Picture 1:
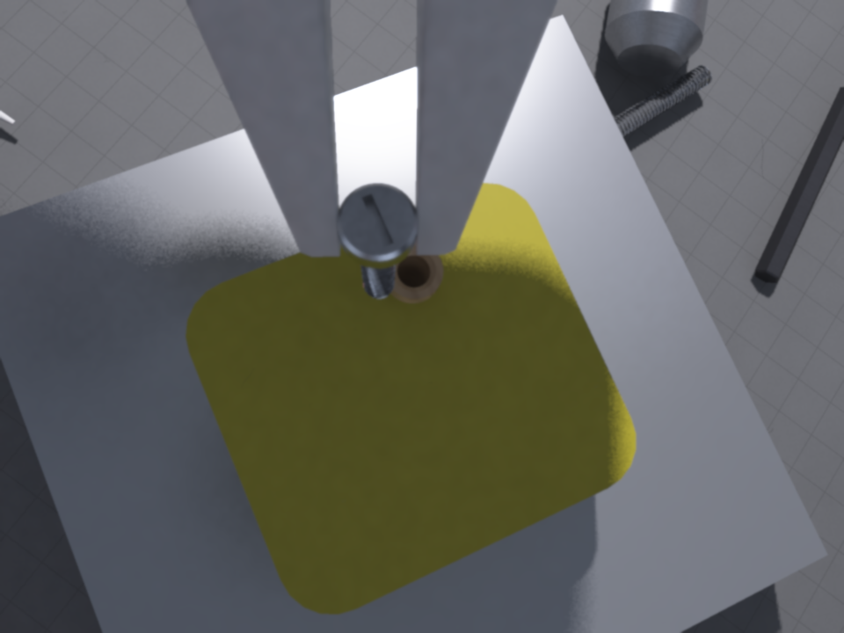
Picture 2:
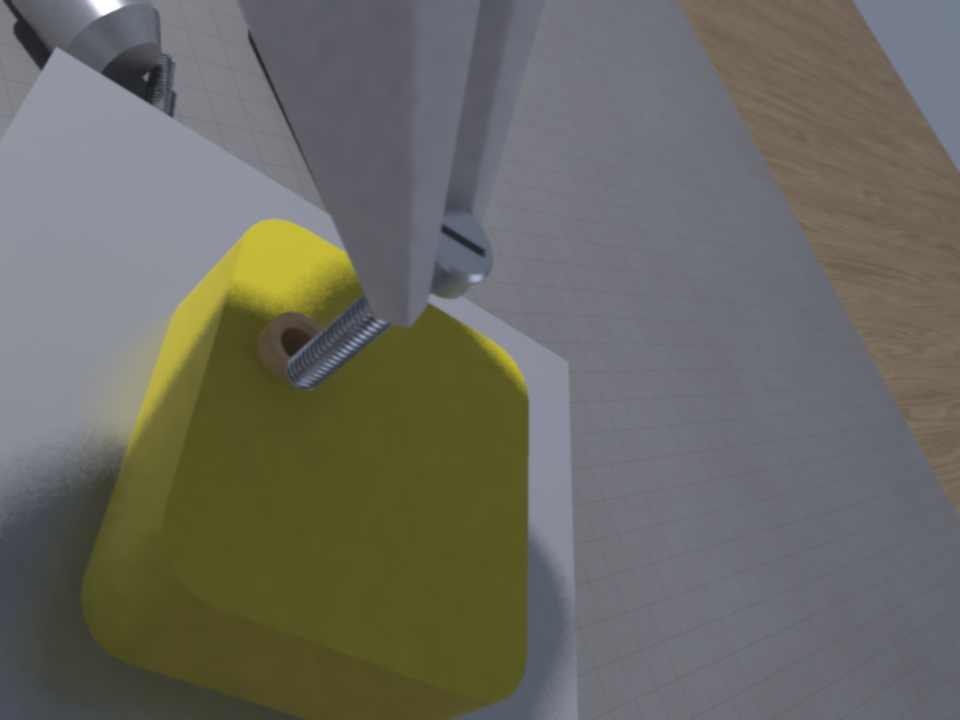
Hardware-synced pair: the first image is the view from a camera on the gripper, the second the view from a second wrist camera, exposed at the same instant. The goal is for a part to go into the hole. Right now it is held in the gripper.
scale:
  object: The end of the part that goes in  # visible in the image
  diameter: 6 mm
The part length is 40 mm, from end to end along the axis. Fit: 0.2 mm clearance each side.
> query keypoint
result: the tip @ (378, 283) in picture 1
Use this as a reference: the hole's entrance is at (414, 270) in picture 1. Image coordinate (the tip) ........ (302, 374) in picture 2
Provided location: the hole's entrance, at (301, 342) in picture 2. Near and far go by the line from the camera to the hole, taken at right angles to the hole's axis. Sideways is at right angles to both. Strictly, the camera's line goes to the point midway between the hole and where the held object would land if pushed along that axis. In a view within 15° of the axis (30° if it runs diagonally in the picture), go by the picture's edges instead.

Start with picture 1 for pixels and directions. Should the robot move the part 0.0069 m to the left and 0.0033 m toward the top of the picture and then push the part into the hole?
No. That move goes the wrong way. Tilt the part's back end 4.2° to the right, pivoting on its tip. Move the part 0.0069 m to the right and 0.0033 m toward the top of the picture. Then push it straight in.
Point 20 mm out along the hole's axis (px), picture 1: (427, 242)
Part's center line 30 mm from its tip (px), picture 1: (378, 239)
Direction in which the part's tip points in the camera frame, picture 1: [-0.04, 0.19, 0.98]
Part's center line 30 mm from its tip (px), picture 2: (415, 277)
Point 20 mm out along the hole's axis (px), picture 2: (375, 276)
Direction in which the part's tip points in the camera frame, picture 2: [-0.62, 0.44, 0.65]
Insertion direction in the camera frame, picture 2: [-0.65, 0.47, 0.60]
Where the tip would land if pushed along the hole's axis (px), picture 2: (295, 380)
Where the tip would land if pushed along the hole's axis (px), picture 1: (378, 286)
